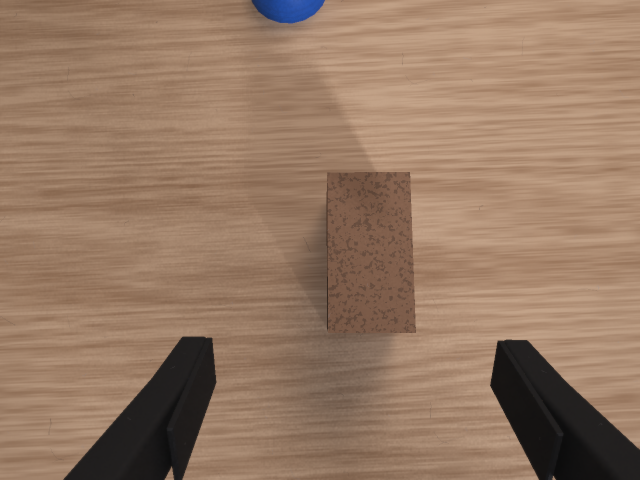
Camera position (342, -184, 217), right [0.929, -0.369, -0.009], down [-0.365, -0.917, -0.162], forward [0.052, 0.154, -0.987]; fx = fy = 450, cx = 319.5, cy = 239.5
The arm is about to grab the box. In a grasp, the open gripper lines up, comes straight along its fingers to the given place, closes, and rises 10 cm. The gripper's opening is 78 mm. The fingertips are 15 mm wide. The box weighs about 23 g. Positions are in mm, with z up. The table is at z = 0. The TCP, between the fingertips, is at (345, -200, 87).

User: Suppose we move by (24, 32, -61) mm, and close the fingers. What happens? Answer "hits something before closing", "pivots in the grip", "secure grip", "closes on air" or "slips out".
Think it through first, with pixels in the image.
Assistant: Open fingertips: (276, 254) and (458, 255)
Their height above the table: 25 mm
Way in: clear.
The fingers overlap it by 28 mm from their tips.
Width at the pads: 32 mm
Once gripped, the pads press on it head-on.
Weight: about 23 g
Center of mass: (364, 257)
The pads can hold that.
Answer: secure grip

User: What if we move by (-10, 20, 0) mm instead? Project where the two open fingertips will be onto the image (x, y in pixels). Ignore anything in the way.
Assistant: (160, 306) and (433, 309)

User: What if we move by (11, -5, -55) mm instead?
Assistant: (276, 346) and (471, 348)
